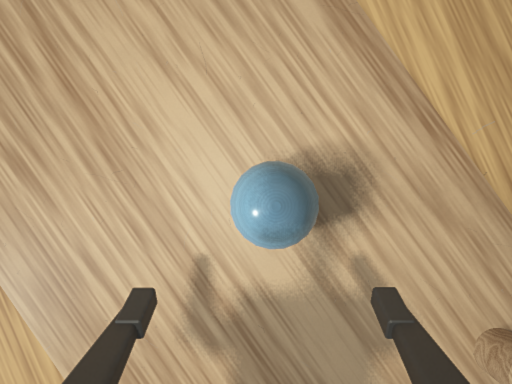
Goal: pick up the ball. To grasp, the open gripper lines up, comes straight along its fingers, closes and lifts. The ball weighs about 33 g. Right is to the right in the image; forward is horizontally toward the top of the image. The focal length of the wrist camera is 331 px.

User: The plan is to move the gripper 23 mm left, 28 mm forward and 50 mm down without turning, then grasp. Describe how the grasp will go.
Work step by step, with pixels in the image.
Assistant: Open fingertips: [143, 212] and [294, 211]
Their height above the table: 27 mm
Way in: a finger hits the ball at [298, 225].
Answer: A finger hits the ball on the way in.

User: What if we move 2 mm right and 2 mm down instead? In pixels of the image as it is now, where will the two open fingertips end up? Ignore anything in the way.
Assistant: [164, 293] and [375, 293]

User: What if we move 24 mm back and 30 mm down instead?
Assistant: [177, 327] and [350, 327]

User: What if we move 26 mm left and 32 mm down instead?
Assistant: [123, 274] and [292, 274]
